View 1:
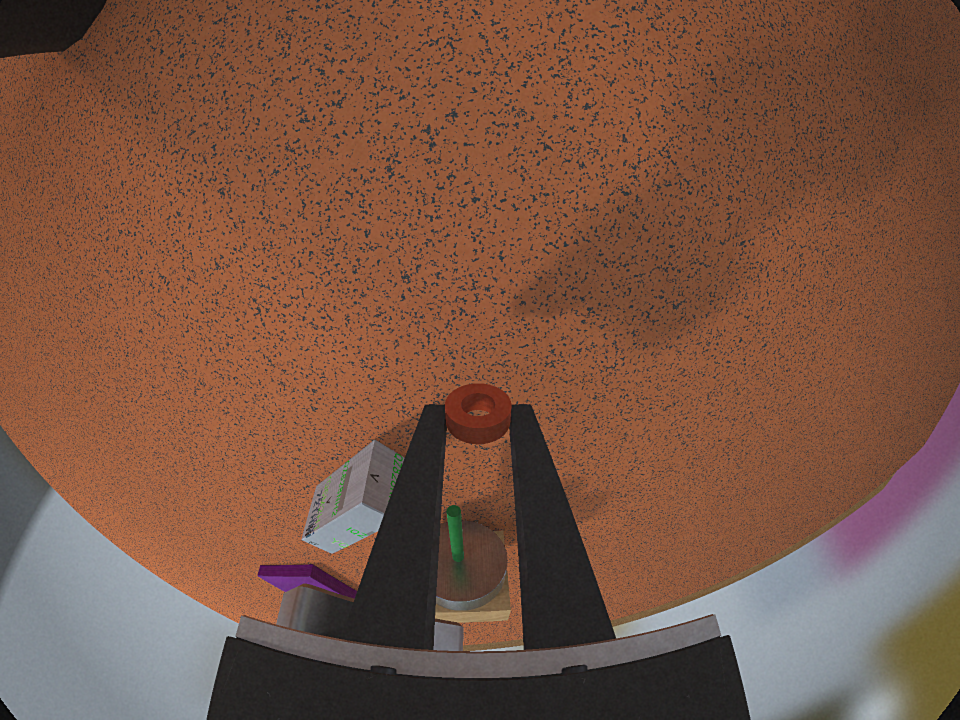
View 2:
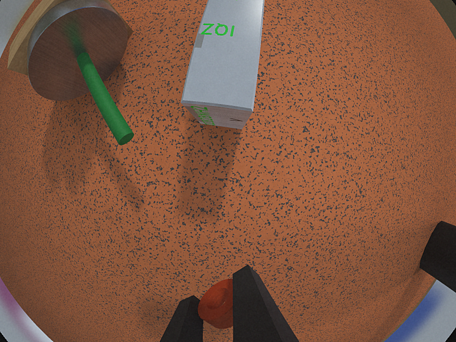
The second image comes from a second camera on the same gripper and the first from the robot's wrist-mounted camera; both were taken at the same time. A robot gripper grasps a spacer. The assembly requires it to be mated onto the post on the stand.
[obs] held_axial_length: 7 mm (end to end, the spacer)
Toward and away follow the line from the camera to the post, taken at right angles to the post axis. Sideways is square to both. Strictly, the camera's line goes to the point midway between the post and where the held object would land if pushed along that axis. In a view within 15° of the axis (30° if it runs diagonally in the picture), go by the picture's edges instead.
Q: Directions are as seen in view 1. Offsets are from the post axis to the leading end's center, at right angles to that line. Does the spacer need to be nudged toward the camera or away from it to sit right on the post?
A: Away from it
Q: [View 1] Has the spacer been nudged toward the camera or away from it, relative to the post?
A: Toward it
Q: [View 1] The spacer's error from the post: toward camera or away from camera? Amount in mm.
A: Toward camera, 7 mm.
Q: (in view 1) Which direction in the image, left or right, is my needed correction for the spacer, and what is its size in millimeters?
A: Left, 11 mm
